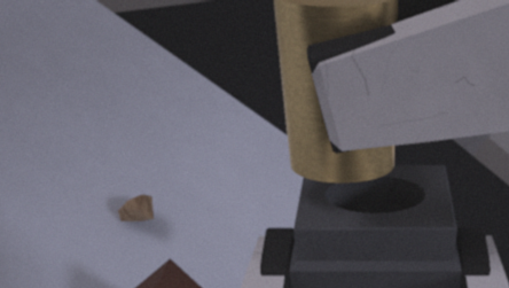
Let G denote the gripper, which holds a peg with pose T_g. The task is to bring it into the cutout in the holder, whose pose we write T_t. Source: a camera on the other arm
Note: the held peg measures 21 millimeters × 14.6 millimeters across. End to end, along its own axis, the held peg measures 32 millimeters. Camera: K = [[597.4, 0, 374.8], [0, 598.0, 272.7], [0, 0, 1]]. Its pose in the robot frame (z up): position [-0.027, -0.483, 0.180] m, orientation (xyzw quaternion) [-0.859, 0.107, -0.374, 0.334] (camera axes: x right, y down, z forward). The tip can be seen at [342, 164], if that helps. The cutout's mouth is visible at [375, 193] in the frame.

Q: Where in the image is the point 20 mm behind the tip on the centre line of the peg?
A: [338, 66]
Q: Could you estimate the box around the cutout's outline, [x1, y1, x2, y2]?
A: [325, 176, 425, 213]
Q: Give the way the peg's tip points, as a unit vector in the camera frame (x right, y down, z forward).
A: [0.00, 0.78, 0.63]
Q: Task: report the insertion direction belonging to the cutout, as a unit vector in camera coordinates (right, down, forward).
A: [0.00, 0.78, 0.63]
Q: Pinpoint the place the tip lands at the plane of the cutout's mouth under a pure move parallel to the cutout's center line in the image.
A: [343, 195]
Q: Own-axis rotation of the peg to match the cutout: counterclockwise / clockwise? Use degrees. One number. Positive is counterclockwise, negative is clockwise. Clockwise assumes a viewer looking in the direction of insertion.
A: 1
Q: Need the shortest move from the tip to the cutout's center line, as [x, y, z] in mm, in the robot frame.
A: [5.1, -2.2, 3.8]
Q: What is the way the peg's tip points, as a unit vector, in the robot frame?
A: [0.50, -0.27, -0.82]
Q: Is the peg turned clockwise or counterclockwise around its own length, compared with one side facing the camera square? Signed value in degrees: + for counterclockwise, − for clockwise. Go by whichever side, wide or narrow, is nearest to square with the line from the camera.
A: -5
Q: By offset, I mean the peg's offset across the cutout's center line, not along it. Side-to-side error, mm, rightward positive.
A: -6.7 mm
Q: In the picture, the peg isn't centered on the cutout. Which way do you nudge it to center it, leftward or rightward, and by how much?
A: Rightward, 6.7 mm
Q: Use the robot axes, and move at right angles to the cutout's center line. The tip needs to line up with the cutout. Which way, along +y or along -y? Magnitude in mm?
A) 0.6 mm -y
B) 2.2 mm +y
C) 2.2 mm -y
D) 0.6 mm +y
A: C
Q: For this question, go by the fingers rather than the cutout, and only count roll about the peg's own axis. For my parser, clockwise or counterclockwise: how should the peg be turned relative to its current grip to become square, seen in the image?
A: counterclockwise
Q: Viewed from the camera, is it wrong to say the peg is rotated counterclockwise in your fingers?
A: Yes
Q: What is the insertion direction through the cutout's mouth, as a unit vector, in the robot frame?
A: [0.50, -0.27, -0.82]
